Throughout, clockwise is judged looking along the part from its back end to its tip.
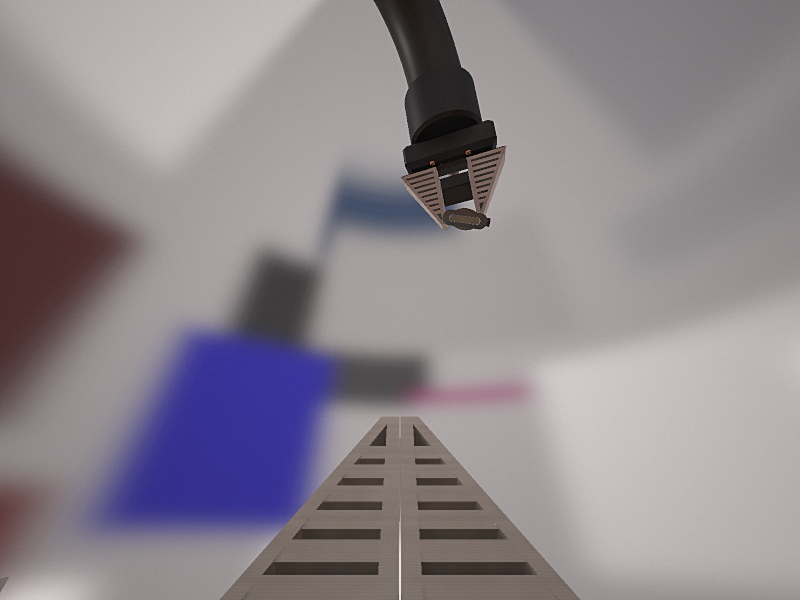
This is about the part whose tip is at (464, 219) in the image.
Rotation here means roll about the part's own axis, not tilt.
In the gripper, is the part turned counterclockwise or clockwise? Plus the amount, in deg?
counterclockwise, 21°
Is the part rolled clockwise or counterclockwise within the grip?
counterclockwise
